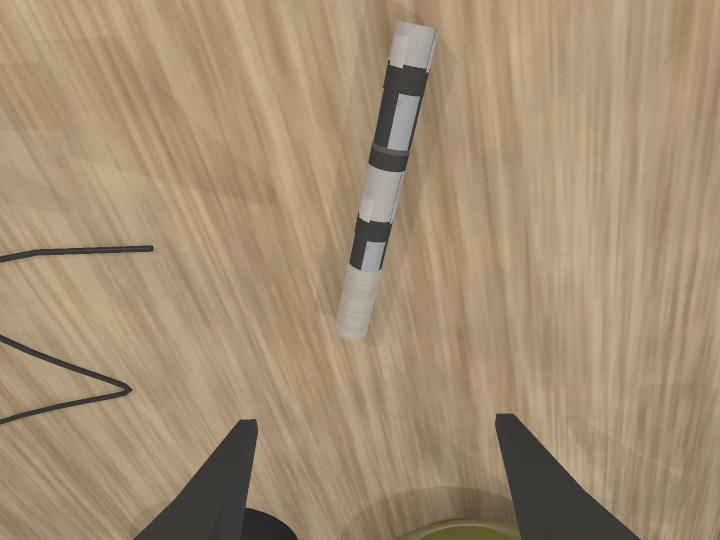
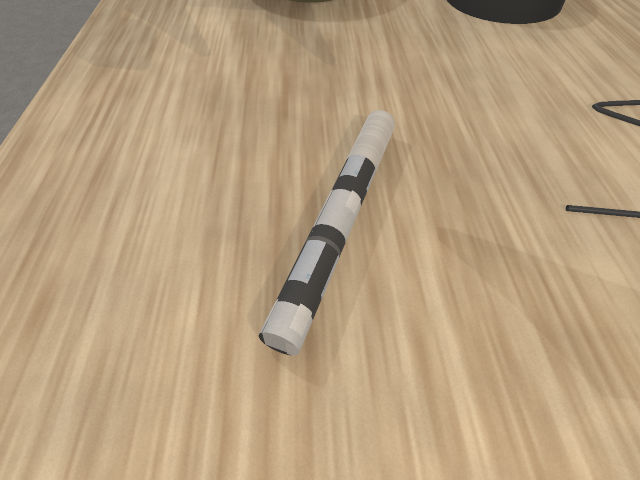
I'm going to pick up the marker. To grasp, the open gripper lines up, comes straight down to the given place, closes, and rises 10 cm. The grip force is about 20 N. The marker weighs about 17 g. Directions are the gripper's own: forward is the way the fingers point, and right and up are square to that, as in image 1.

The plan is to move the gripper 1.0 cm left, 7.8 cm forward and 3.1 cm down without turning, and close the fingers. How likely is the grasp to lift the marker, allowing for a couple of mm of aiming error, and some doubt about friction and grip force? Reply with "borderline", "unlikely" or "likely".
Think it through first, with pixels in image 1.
Open fingertips: [277, 348] and [431, 344]
Their height above the table: 0.9 cm
Way in: clear.
Between the pads: nothing. They close 0.5 cm to the side of it.
Answer: unlikely
